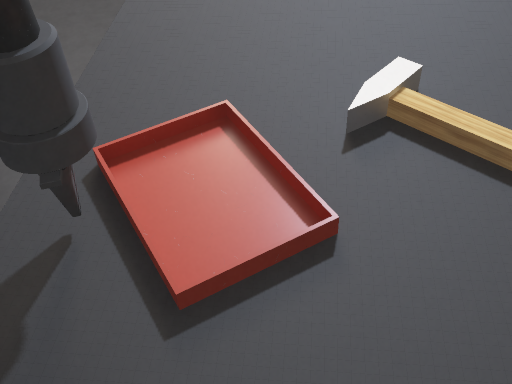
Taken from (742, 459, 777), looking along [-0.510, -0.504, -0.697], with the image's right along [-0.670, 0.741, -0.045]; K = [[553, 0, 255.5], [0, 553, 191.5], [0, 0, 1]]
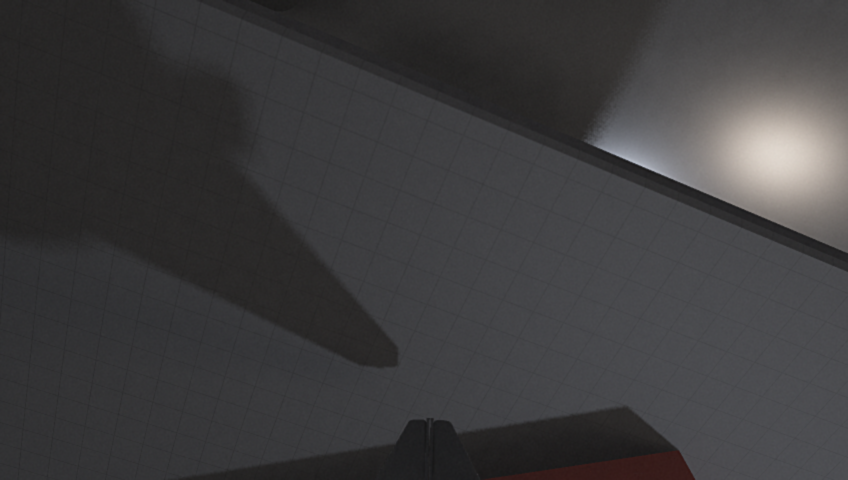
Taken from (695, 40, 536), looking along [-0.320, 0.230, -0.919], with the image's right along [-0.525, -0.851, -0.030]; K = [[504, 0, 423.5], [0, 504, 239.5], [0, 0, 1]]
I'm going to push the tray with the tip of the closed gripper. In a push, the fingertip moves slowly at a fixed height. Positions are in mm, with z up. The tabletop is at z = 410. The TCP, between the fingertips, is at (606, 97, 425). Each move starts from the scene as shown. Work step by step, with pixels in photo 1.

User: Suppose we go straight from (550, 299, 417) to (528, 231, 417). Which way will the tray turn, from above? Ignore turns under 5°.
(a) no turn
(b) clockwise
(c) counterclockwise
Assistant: Center of mass: (207, 192)
Path: (289, 299) to (244, 240)
The line of the push goes through the center of mass.
That leaves almost no lever to turn it.
Answer: a

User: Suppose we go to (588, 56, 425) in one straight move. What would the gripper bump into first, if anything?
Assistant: Path of the gripper's tip: (76, 212) to (67, 182)
Height above the table: 15 mm to 15 mm
Nothing is in the way.
Answer: Nothing
